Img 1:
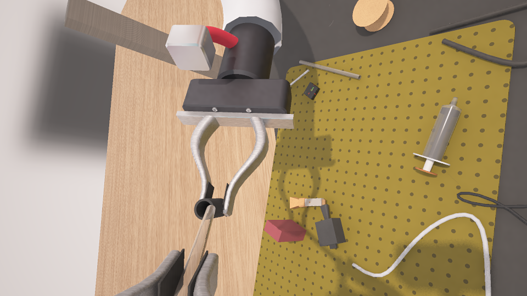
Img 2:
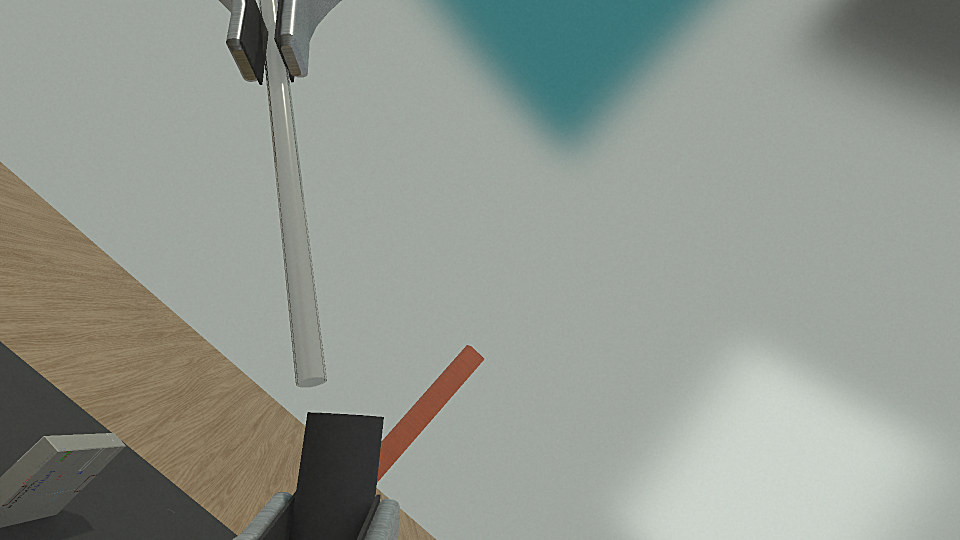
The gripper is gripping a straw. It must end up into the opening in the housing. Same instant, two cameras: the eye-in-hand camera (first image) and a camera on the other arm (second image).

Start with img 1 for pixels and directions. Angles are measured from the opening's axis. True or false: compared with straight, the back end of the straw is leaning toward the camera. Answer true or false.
true

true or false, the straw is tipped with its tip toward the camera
false

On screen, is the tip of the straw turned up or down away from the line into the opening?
up

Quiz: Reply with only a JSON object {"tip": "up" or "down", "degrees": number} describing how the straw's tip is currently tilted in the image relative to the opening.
{"tip": "up", "degrees": 15}

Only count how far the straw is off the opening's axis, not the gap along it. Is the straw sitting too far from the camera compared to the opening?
No

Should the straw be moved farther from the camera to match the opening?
Yes
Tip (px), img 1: (211, 209)
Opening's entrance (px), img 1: (203, 209)
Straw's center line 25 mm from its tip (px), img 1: (207, 219)
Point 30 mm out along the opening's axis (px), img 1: (186, 211)
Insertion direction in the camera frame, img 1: [0.20, 0.16, 0.97]
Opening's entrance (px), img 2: (346, 414)
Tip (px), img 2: (311, 382)
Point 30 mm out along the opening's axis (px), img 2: (362, 283)
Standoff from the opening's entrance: 0.64 cm
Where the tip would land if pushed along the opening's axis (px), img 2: (307, 412)
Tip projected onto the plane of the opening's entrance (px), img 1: (214, 208)

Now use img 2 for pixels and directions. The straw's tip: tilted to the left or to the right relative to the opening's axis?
Right

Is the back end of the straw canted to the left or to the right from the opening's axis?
Left
